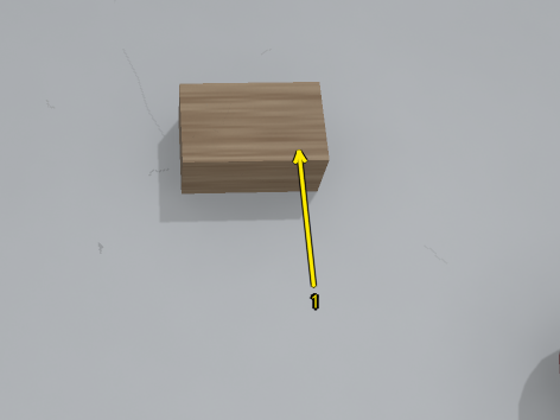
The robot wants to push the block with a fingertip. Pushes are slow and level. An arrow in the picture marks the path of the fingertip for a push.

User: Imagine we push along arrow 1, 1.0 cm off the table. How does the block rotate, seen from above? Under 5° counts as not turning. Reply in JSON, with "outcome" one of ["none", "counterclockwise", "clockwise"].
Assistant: {"outcome": "counterclockwise"}
